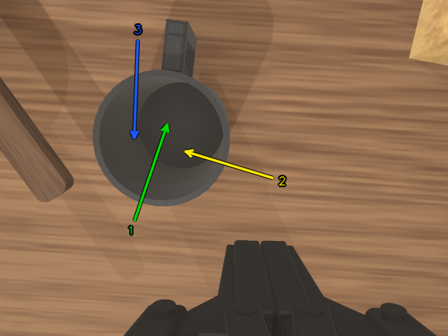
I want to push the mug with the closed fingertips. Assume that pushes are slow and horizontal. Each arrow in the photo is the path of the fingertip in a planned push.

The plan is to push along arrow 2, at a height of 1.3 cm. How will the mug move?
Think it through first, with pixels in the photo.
The push goes from [272, 177] to [185, 151].
In the photo, it goes mostly left.
The center of mass is at [175, 121]. Projected to the push's height, it's at [180, 118].
The push's line passes below the center of mass.
Pushing left, below the center of mass, turns it clockwise.
Answer: It slides, and turns clockwise by about 50° (seen from above).
